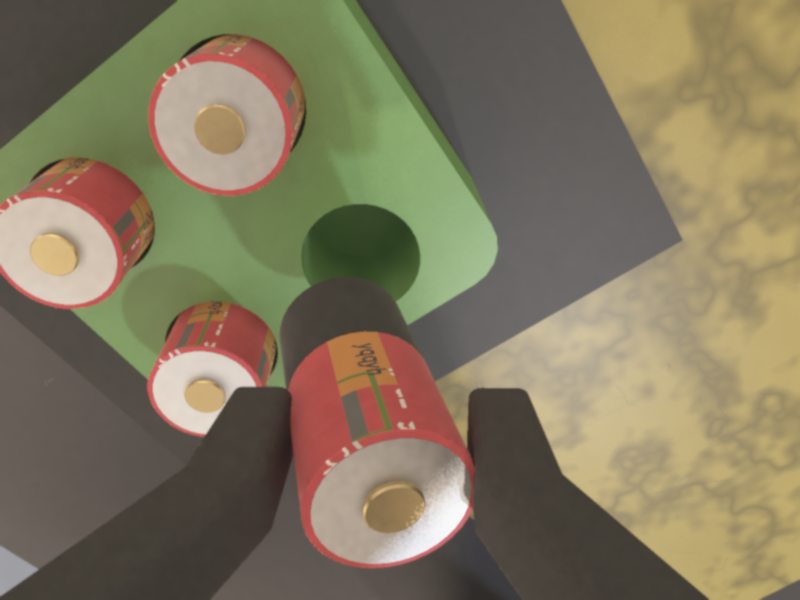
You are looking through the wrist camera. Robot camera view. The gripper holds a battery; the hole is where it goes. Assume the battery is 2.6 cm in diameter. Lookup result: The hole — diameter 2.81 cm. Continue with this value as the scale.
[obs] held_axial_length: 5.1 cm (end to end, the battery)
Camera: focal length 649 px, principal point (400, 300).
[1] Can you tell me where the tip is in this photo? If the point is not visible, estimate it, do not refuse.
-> (342, 332)
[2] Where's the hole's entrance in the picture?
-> (361, 260)
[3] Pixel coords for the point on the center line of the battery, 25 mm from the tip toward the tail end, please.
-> (362, 402)
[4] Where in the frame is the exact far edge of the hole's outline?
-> (358, 311)
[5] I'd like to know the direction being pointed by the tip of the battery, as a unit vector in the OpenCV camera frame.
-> [-0.22, -0.45, 0.87]
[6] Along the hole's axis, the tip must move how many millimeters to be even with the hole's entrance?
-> 22 mm
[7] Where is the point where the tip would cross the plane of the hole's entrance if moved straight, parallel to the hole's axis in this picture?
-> (345, 282)
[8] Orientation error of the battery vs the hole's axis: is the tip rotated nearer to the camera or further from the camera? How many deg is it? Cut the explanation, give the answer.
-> 3 degrees further
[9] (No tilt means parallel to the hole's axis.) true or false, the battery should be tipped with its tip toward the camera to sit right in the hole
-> true
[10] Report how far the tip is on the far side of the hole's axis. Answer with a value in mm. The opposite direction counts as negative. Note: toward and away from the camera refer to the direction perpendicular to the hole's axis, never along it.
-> 6
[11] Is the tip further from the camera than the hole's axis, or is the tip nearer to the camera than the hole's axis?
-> Further
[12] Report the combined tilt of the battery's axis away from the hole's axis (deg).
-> 11
